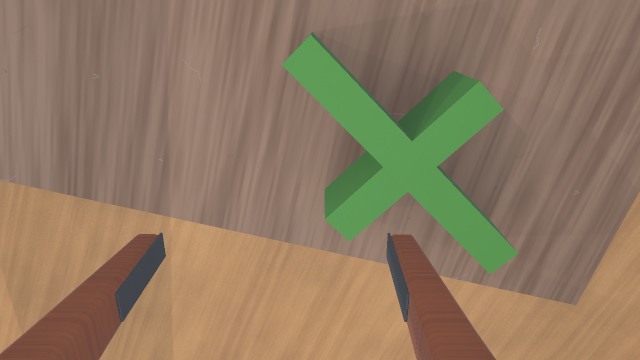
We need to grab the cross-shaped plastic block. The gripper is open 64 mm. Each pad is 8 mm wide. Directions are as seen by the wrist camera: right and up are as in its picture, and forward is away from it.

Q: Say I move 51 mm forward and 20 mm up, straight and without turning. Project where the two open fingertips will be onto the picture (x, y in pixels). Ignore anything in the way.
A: (210, 177) and (367, 177)

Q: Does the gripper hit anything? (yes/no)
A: yes
